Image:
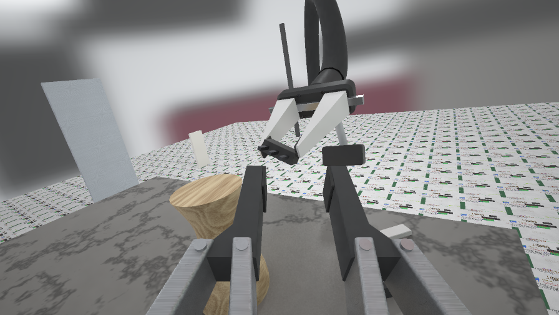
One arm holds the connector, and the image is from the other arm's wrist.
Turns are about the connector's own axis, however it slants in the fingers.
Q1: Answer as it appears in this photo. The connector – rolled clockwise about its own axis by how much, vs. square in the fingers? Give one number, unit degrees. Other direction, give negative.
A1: +25

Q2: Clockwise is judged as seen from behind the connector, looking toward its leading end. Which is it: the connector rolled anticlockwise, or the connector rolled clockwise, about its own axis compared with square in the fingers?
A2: anticlockwise

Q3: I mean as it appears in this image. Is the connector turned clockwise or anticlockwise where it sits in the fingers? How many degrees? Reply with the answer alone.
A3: 25° clockwise

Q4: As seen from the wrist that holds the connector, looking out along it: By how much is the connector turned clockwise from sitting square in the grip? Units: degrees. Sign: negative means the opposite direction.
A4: -25
